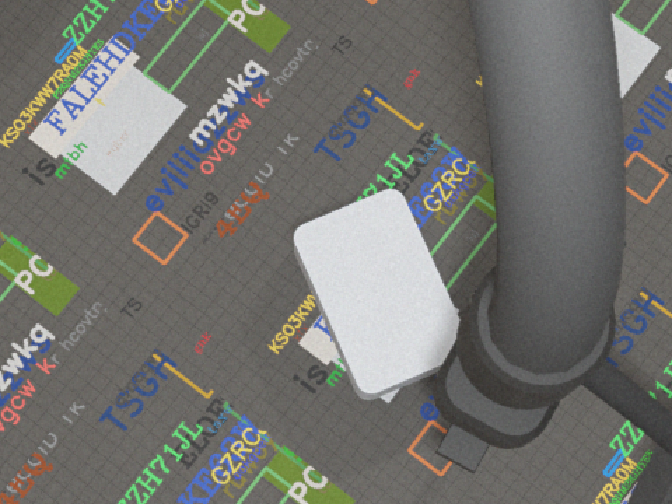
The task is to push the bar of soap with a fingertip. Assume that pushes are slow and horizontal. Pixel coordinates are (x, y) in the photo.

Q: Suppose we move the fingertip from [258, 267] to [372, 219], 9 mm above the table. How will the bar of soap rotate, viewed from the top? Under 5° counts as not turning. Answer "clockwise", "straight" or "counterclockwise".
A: clockwise

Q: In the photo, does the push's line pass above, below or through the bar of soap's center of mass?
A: Above it

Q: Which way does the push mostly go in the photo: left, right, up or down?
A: right
